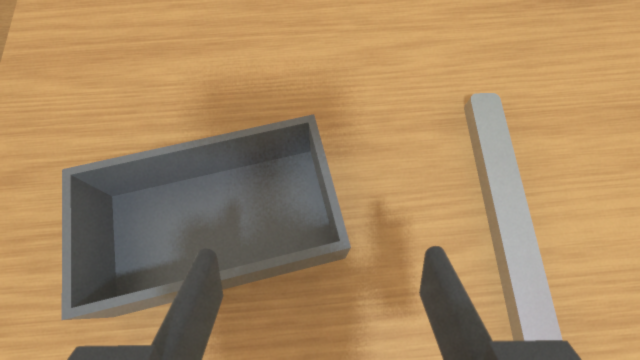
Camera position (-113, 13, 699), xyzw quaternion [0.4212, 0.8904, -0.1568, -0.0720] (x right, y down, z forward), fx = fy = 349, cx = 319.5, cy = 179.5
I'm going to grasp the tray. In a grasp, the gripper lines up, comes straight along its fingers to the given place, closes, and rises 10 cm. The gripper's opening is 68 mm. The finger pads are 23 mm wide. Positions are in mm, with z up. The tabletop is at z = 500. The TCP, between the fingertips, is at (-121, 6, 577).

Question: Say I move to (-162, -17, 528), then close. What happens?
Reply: It's held firmly, and lifts cleanly.

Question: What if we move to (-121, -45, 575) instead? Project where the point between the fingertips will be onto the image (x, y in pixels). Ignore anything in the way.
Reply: (217, 184)

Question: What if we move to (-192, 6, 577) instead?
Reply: (433, 130)

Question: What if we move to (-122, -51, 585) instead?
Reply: (197, 163)

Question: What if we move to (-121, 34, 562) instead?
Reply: (381, 326)
